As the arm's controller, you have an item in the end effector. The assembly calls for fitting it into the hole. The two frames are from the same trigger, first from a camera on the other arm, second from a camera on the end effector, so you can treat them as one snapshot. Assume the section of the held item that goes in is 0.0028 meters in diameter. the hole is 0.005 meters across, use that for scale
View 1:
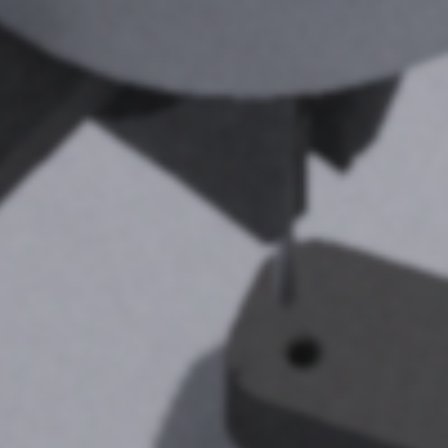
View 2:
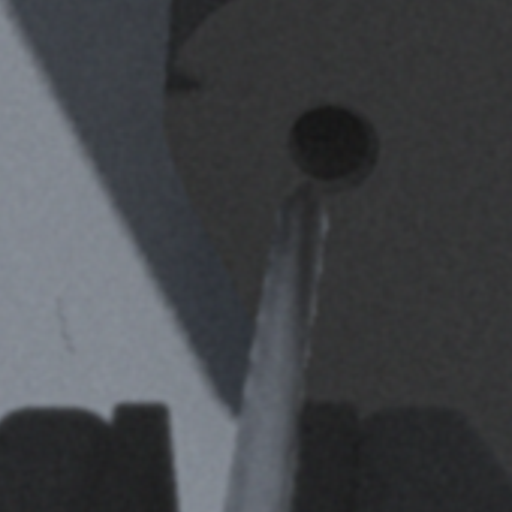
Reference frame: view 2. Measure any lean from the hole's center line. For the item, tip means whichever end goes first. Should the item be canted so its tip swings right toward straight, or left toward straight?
Left
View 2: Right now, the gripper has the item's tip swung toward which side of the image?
Right
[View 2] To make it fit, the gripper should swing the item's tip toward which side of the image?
Left
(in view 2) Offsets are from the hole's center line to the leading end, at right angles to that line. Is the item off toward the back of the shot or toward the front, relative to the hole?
Toward the front
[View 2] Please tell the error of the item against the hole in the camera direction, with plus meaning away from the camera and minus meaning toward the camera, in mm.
-2.3 mm
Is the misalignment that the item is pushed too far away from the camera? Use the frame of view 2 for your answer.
No
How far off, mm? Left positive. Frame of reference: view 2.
1.4 mm
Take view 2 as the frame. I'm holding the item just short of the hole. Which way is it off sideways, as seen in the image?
Left.
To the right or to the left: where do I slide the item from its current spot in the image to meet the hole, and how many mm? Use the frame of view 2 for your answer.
To the right, 1.4 mm
